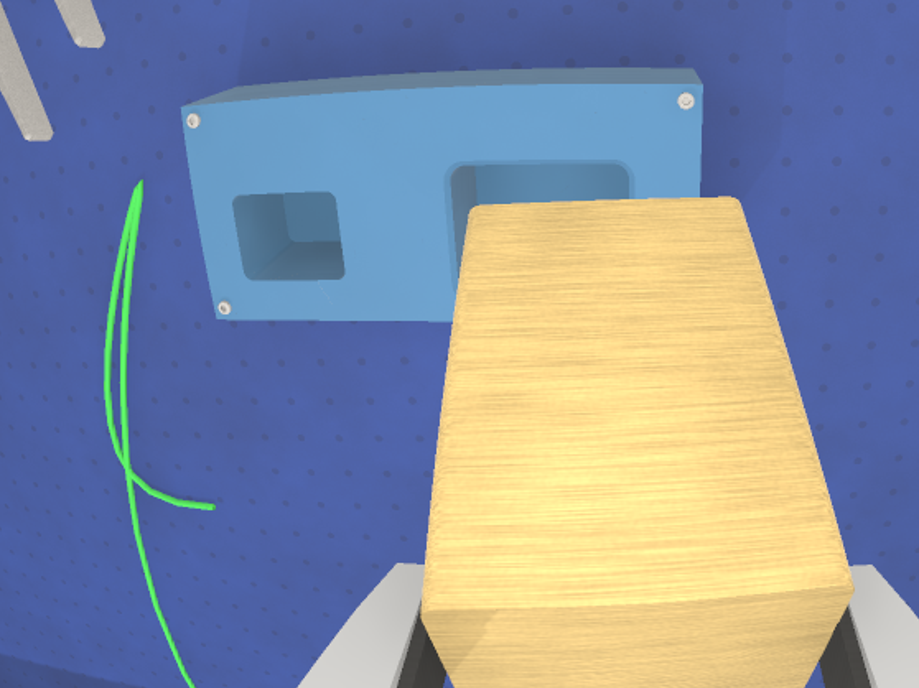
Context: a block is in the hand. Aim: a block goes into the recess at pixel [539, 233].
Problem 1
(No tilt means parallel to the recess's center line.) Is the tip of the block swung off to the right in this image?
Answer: No.
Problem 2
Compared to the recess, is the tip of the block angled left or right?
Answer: Left.
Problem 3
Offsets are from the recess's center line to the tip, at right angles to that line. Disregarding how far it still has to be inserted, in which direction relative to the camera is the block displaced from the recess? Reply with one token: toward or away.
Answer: toward
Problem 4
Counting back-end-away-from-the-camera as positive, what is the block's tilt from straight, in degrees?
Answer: 16 degrees
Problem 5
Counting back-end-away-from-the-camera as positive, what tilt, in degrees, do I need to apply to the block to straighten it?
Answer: -16 degrees
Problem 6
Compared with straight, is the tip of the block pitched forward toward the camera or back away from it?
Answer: The tip is pitched forward toward the camera.
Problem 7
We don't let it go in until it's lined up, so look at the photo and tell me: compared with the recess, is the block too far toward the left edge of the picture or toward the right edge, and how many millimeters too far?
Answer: Toward the right edge, 20.4 mm
